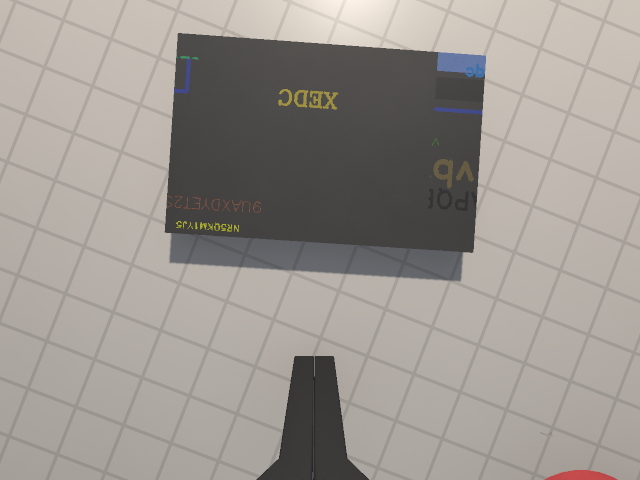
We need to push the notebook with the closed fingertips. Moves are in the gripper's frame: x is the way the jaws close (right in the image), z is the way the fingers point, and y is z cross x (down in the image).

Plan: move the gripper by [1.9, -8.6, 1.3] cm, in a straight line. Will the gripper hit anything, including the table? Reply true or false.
false
